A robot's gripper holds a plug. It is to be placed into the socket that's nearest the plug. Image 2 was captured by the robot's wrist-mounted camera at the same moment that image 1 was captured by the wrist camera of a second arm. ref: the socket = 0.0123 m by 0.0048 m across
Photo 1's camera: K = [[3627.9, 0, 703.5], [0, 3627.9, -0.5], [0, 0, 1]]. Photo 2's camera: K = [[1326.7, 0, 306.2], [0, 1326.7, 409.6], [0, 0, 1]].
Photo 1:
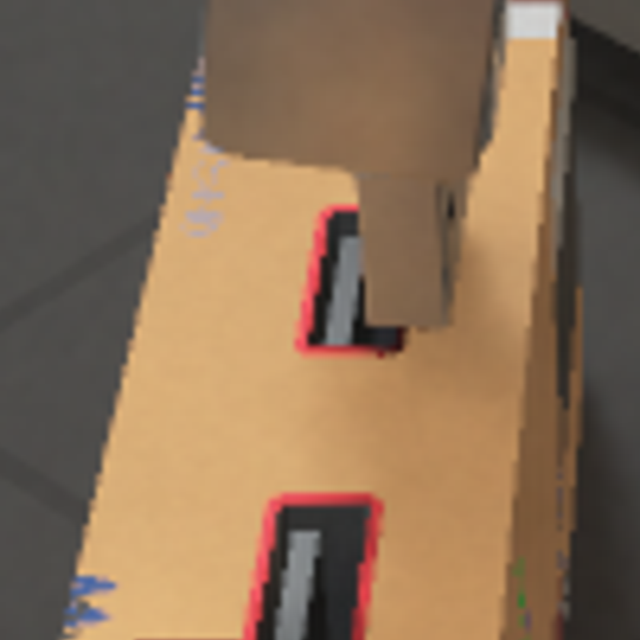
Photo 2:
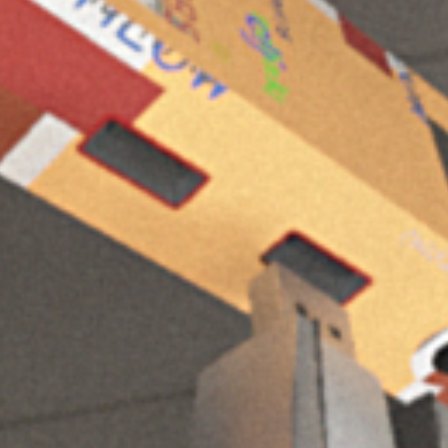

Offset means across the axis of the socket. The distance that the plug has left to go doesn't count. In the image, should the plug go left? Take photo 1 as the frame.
Yes
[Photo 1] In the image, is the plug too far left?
No
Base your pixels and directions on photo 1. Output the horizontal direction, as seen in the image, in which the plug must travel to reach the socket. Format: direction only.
left
